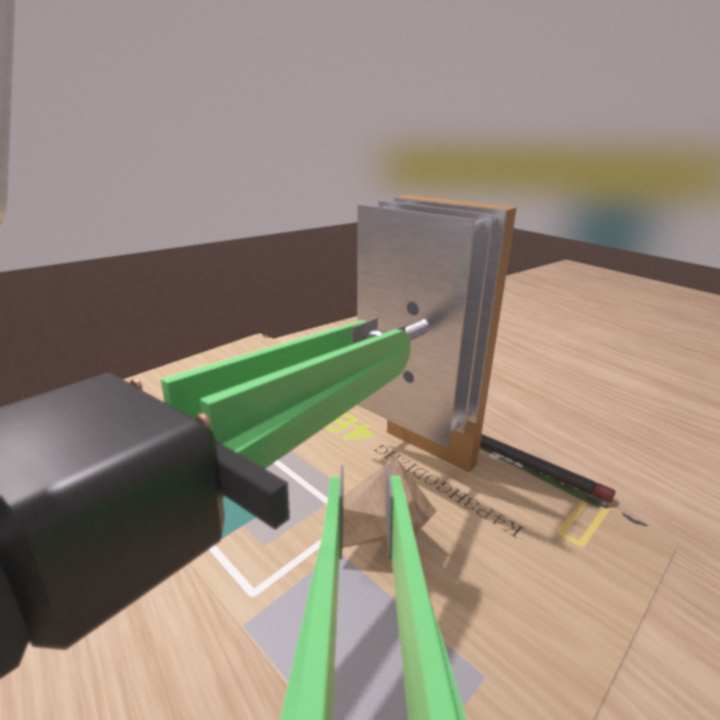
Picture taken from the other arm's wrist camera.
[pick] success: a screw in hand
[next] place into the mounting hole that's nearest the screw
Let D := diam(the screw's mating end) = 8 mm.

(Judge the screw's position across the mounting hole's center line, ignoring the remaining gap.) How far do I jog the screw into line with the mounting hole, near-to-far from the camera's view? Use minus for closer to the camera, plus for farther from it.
+3.4 mm
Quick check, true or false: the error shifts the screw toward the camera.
True
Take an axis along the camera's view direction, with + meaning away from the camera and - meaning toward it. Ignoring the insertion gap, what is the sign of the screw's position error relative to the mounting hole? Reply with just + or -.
-
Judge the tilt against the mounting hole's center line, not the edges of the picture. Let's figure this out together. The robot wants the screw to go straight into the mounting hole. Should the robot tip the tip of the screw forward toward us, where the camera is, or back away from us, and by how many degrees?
Forward toward us, 13 degrees.
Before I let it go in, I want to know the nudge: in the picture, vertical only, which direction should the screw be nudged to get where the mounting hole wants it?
Up
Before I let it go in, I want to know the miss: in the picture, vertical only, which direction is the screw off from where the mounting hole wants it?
Down
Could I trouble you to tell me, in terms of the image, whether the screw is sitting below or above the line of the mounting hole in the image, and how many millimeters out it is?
Below, 11.6 mm
